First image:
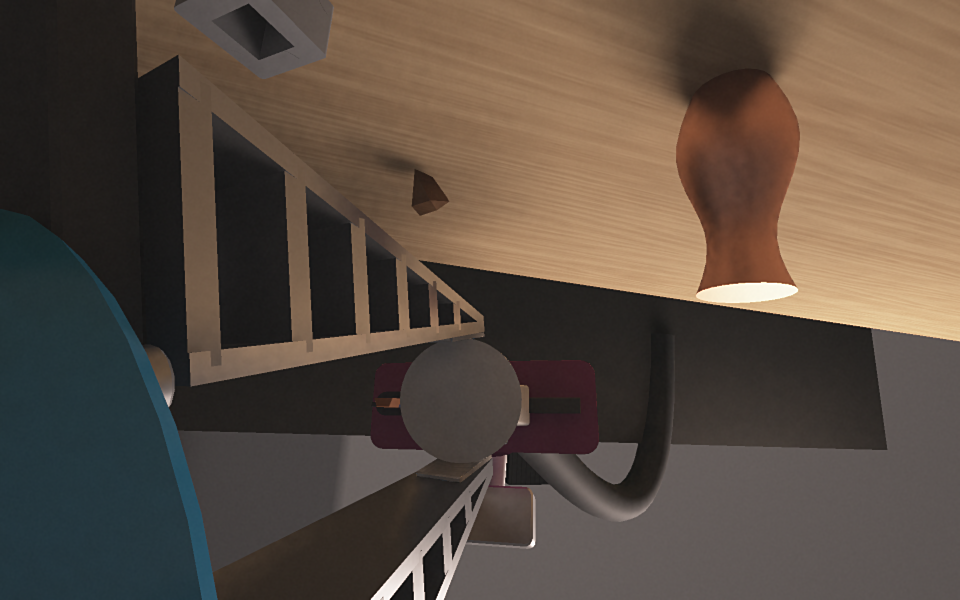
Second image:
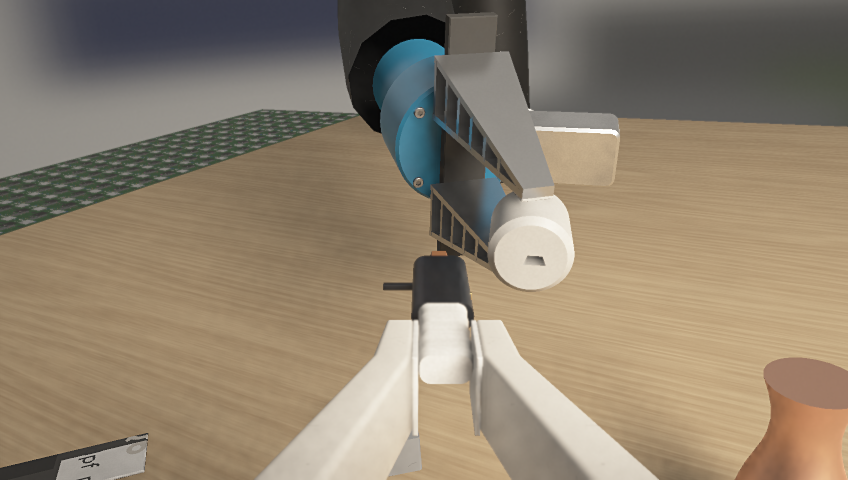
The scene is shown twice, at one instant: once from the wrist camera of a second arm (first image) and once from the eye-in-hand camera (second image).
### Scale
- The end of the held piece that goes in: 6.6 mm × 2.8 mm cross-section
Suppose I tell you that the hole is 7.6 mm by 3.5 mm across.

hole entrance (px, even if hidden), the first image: (475,387)
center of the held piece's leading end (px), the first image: (383,402)
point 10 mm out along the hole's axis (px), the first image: (477,385)
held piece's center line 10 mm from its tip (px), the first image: (395,403)
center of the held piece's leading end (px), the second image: (438,255)
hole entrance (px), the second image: (534,260)
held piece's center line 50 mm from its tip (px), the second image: (443,323)
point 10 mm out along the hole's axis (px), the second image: (535,275)
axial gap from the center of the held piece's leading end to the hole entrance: 10 mm
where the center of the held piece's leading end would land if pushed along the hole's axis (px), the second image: (442,241)
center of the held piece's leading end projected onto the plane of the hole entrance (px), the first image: (373,405)
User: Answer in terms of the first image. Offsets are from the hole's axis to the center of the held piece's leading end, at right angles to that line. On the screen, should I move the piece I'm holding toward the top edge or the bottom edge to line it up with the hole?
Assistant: top
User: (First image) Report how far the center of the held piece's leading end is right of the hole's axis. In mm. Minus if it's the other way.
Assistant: -31
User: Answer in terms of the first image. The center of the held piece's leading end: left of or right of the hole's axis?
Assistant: left
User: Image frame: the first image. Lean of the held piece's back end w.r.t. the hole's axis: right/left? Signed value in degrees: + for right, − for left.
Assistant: 8
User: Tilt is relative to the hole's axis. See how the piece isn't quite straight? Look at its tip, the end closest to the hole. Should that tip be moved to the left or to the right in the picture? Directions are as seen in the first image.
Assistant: Right
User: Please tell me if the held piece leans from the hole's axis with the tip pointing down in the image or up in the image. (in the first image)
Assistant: up
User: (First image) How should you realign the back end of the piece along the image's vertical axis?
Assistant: Tilt it up
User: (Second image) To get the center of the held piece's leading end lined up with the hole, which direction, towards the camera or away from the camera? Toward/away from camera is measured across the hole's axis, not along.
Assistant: away
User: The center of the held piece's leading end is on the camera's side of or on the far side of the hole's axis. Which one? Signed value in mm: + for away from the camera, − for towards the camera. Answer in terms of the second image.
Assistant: -3
